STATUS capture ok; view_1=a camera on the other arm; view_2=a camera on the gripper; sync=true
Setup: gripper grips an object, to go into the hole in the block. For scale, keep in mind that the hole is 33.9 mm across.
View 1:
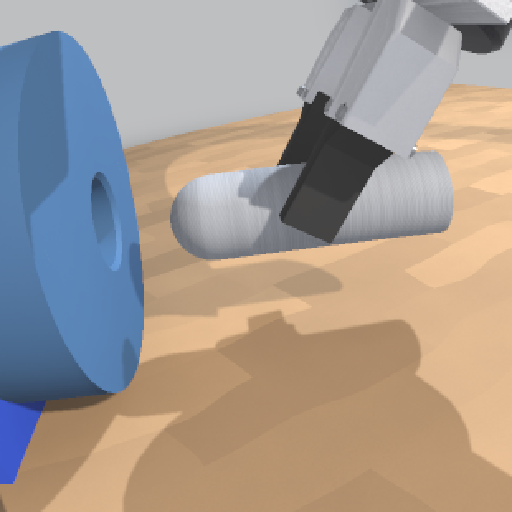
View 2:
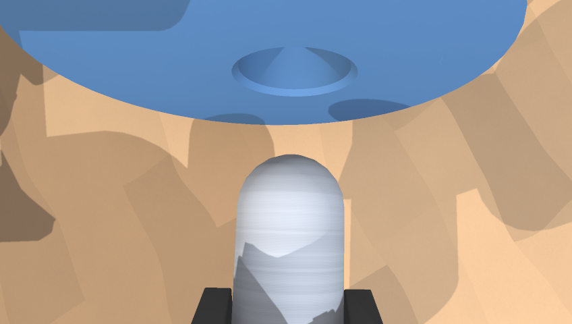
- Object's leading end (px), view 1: (171, 223)
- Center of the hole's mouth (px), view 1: (107, 221)
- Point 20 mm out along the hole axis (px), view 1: (159, 212)
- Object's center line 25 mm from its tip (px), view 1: (238, 214)
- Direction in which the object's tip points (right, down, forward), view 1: [-0.99, 0.13, 0.02]
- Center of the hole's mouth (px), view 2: (294, 75)
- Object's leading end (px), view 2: (292, 156)
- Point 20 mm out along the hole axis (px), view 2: (293, 139)
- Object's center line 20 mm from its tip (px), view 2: (290, 222)
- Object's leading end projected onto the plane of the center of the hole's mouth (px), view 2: (292, 81)
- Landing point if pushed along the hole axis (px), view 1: (110, 233)
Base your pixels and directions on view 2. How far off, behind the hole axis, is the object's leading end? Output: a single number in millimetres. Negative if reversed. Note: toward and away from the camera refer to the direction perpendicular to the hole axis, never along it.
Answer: +5
